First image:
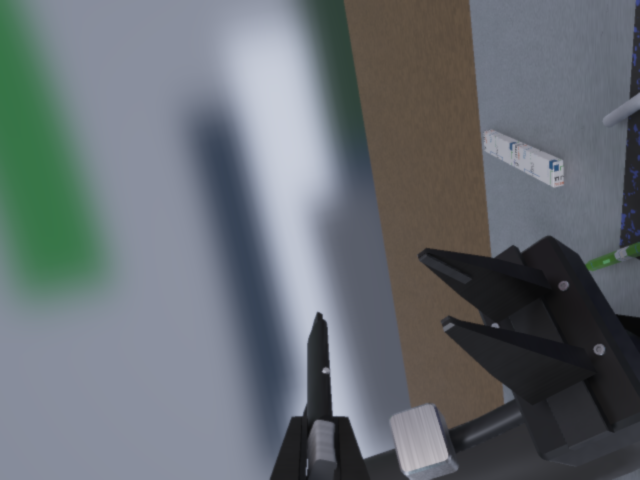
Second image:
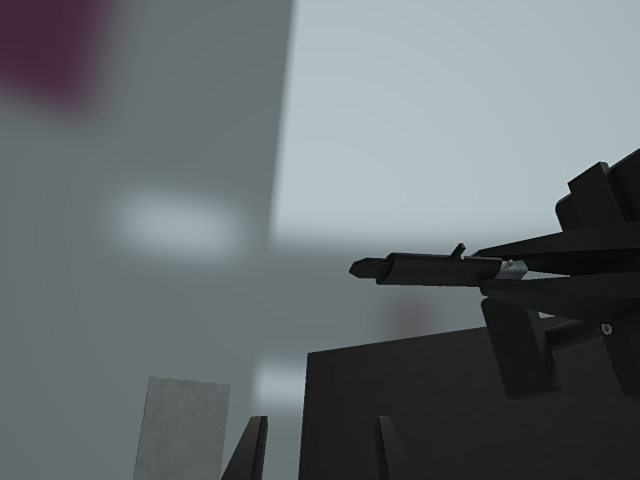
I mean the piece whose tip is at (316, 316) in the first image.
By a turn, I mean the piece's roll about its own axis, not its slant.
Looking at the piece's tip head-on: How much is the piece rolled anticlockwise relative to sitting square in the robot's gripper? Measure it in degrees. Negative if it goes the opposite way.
+16
